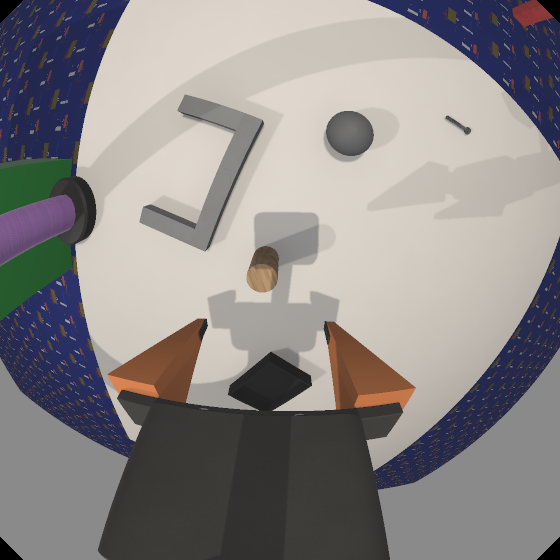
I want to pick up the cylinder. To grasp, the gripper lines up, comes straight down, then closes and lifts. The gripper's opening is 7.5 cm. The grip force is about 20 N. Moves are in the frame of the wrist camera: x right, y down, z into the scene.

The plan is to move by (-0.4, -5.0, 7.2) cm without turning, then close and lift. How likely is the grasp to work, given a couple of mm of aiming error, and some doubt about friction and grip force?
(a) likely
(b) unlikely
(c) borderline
c

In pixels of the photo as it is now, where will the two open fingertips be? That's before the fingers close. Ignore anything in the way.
(226, 256) and (305, 257)

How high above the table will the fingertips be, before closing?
3.0 cm
